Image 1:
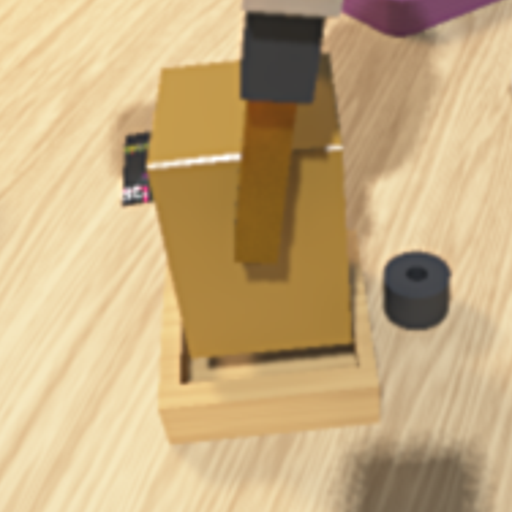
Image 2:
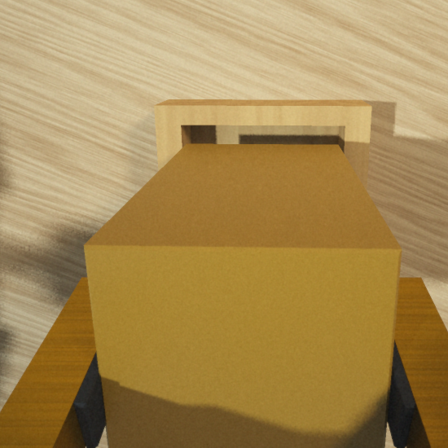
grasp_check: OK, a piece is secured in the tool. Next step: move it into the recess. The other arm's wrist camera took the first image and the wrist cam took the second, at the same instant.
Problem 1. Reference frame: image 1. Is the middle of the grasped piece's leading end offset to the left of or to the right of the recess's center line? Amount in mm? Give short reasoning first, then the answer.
Leading end at (268, 295), recess at (265, 311)
Gap along the axis ≈ 7.1 mm
Pushed straight in, it lands at (270, 310)
Its miss has a component of 5.1 px right
Scale that way ≈ 2.95 px/mm
Offset = 5.1 / 2.95 = 1.7 mm
Final answer: Right, 1.7 mm
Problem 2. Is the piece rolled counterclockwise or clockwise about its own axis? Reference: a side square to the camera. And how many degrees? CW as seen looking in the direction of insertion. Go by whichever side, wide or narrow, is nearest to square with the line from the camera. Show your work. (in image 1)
Across its leading end, its midline runs from (194, 303) to (343, 288)
Square to the camera, that would run from (194, 306) to (342, 285)
So it's rolled about 4° clockwise
Final answer: Clockwise, 4°
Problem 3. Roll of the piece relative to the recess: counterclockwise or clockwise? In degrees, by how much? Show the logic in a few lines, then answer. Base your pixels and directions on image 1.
Across its leading end, its midline runs from (194, 303) to (343, 288)
Matched to the recess, that would run from (194, 303) to (343, 288)
So it's rolled about 0°
Final answer: 0°
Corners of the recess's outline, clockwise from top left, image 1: (184, 262), (343, 246), (359, 366), (179, 384)
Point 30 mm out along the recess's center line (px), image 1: (256, 245)
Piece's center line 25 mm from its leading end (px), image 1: (261, 239)
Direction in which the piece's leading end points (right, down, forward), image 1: [-0.03, 0.62, 0.78]
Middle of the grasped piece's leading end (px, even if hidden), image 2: (262, 214)
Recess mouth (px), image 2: (262, 202)
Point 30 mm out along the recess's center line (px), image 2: (258, 238)
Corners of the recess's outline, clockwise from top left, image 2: (180, 124), (345, 125), (338, 274), (188, 272)
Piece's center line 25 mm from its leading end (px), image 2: (258, 247)
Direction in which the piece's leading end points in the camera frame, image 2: [0.03, -0.24, 0.97]
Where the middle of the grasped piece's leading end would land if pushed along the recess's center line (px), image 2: (263, 207)
